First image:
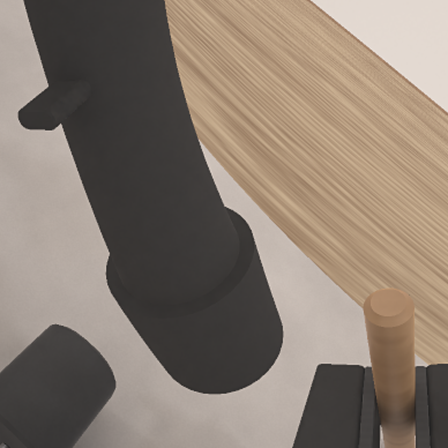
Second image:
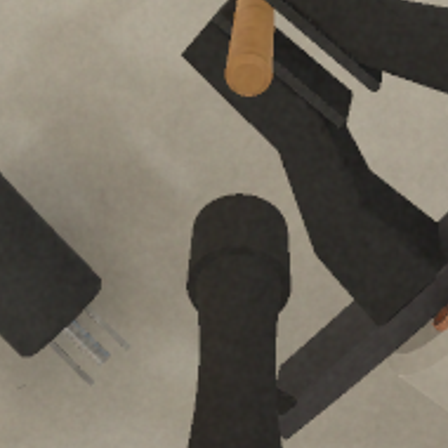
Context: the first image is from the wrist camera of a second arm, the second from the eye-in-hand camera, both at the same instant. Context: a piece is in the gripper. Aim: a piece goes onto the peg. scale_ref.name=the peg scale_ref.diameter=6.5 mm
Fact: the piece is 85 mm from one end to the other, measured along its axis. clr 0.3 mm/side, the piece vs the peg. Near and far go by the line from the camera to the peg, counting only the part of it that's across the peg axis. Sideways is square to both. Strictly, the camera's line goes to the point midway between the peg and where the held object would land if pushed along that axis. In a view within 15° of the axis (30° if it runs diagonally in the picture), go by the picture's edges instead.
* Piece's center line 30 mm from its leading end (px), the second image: (236, 378)
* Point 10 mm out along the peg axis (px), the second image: (244, 109)
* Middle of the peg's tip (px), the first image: (388, 302)
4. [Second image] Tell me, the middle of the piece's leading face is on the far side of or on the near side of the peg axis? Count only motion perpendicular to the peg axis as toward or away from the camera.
Far side
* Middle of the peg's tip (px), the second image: (248, 78)
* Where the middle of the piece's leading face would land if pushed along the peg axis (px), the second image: (242, 203)
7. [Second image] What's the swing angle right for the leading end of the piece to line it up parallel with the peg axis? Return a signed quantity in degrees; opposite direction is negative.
2
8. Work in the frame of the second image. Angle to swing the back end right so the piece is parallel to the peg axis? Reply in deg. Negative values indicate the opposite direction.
-2
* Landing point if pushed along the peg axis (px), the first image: (241, 376)
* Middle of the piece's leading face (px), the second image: (240, 232)
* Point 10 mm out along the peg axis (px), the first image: (384, 247)
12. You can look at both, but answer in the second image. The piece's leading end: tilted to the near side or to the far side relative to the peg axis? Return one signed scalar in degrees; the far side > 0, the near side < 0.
0
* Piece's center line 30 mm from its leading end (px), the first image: (108, 58)
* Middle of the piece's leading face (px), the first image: (220, 338)
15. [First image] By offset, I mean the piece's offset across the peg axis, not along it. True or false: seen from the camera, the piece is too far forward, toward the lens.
True
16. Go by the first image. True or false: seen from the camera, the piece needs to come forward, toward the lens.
False
